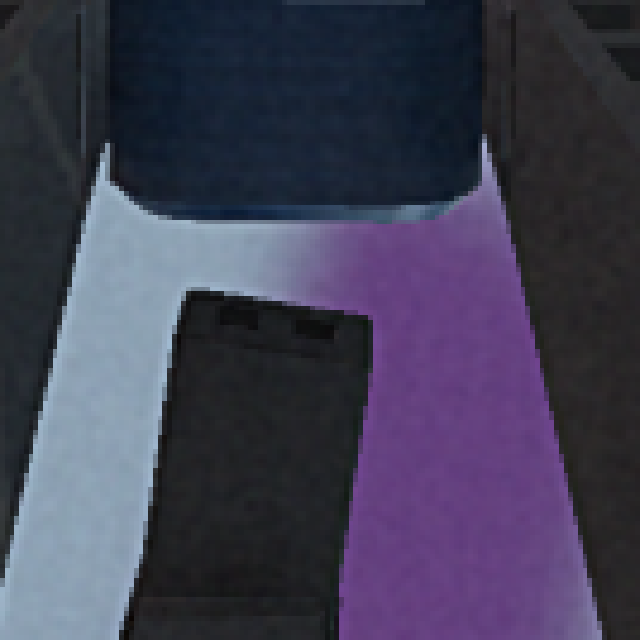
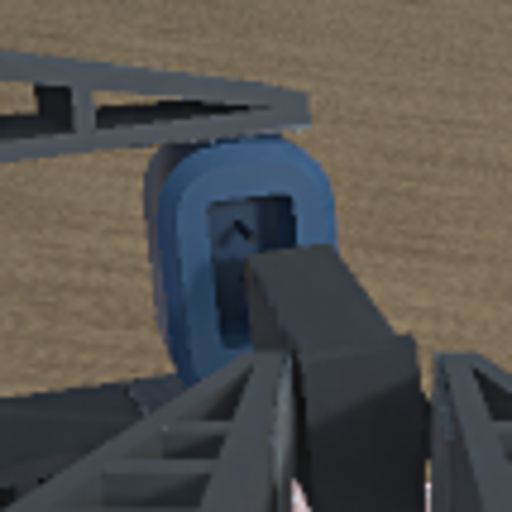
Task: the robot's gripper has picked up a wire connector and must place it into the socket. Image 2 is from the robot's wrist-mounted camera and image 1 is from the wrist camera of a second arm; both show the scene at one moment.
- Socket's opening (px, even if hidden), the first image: (308, 187)
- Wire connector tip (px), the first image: (276, 323)
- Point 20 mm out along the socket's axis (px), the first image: (307, 447)
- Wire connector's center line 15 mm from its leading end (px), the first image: (249, 510)
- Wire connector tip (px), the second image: (295, 322)
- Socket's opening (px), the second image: (256, 272)
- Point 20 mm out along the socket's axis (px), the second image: (297, 324)
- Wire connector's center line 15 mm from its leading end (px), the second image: (334, 392)
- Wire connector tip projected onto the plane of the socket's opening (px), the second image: (273, 293)
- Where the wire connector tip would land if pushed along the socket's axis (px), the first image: (276, 180)

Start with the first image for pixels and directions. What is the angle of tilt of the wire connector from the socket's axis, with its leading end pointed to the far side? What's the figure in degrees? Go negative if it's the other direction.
-0.7

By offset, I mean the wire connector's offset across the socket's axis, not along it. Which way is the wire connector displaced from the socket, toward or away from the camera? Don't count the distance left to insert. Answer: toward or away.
away

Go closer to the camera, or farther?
Closer.

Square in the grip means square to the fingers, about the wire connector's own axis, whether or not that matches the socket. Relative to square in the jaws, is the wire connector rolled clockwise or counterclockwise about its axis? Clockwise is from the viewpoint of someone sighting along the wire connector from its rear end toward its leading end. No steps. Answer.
Counterclockwise

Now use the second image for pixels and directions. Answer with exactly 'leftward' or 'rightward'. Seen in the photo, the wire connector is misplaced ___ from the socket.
rightward
